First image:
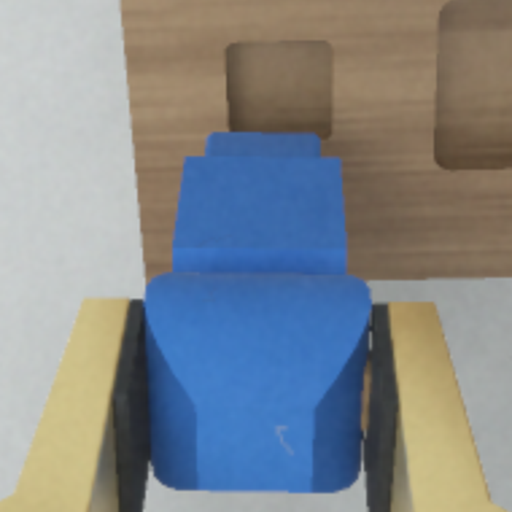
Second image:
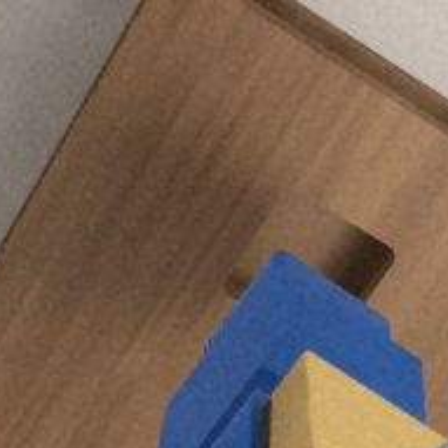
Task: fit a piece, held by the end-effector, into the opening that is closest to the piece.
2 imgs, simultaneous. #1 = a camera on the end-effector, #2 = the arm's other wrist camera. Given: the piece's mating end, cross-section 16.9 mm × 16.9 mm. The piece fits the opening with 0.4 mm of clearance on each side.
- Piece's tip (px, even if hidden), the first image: (262, 182)
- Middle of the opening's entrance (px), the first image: (279, 92)
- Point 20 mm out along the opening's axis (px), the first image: (279, 141)
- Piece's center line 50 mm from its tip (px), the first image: (257, 366)
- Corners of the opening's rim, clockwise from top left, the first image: (224, 42), (332, 39), (333, 140), (229, 143)
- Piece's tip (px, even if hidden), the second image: (296, 336)
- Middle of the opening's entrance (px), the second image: (308, 272)
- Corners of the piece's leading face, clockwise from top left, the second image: (279, 247), (390, 321), (312, 419), (204, 350)
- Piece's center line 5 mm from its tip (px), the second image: (295, 353)
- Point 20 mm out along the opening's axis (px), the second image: (307, 335)
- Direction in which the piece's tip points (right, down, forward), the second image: [0.06, -0.53, 0.85]
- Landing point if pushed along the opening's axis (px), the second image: (300, 245)
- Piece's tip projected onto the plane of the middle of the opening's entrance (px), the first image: (265, 110)
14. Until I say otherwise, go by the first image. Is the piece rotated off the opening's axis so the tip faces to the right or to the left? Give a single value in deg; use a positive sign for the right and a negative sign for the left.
0
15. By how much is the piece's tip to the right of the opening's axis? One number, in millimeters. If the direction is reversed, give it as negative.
-2.3
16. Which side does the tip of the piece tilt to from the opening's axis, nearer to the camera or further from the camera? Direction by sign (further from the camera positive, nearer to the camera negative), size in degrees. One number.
-1
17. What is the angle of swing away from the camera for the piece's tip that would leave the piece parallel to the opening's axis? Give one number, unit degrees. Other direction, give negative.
1
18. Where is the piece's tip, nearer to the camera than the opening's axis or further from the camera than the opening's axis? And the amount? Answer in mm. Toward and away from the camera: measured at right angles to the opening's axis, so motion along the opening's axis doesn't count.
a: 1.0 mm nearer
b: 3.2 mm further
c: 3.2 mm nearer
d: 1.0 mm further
b
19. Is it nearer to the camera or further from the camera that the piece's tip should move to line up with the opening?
Nearer
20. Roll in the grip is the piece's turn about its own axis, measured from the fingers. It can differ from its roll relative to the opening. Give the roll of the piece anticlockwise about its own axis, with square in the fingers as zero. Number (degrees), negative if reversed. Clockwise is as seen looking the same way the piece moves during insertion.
0
